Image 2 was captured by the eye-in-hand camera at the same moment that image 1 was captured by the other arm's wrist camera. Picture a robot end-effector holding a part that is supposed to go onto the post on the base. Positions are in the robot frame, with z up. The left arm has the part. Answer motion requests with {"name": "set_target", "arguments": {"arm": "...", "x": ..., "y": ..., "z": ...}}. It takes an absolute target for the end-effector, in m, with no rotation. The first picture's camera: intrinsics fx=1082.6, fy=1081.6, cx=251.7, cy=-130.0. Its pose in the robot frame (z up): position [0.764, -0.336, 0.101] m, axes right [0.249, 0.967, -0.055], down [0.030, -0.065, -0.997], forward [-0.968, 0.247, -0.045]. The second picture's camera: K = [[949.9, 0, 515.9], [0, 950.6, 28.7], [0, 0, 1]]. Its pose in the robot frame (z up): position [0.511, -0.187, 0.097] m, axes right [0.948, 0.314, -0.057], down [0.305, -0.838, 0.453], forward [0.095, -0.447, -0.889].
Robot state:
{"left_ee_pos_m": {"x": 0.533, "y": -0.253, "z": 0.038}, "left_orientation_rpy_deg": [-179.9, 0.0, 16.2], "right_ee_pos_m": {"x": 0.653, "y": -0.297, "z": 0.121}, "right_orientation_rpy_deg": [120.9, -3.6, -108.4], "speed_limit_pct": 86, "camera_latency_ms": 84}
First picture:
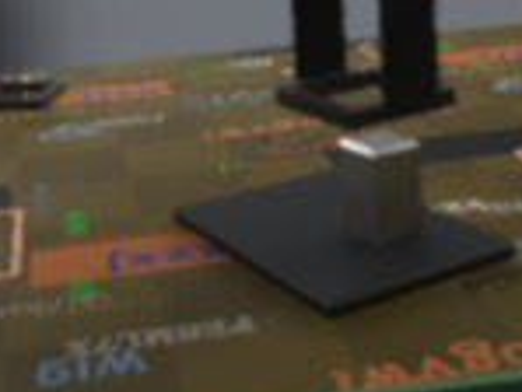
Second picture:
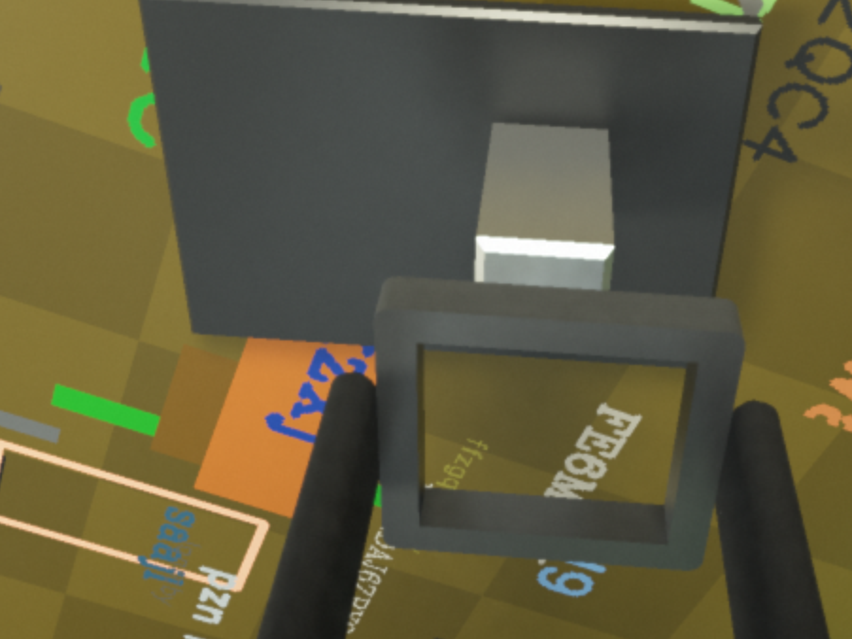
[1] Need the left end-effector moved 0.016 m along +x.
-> {"name": "set_target", "arguments": {"arm": "left", "x": 0.549, "y": -0.253, "z": 0.038}}
